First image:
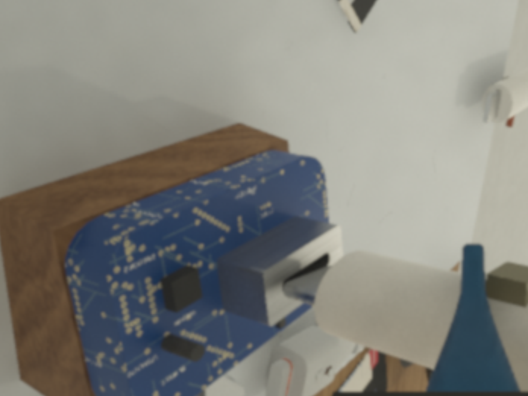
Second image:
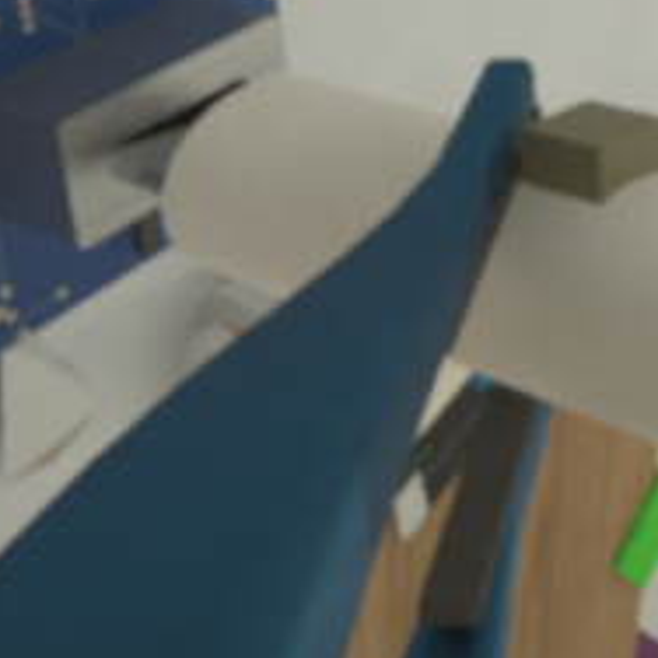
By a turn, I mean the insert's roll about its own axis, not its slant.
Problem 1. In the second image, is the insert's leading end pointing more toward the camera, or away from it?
away

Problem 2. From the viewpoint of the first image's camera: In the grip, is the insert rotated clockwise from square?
yes
